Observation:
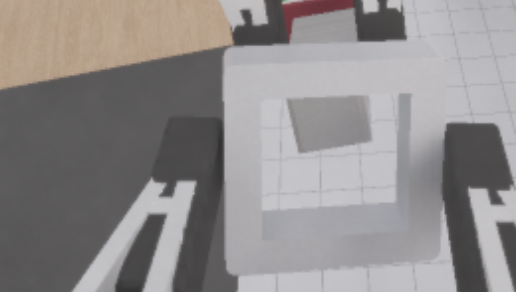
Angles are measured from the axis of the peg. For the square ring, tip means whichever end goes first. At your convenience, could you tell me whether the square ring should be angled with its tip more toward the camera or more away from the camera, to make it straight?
Toward
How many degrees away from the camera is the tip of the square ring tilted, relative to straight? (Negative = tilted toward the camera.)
7°
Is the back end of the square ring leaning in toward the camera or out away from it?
toward
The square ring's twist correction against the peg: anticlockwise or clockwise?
The twist correction is anticlockwise.
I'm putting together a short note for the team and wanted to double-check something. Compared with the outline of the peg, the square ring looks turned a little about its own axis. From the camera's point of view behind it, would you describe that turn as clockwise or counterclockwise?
Clockwise
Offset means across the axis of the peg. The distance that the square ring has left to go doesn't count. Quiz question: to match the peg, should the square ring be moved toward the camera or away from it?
Away from it
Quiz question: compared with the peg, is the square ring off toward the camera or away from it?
Toward it
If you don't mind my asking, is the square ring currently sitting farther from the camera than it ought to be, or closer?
closer
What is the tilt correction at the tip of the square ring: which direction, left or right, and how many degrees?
Right, 8°
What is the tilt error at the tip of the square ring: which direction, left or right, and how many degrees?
Left, 8°
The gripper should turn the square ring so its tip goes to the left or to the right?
So the tip goes to the right.
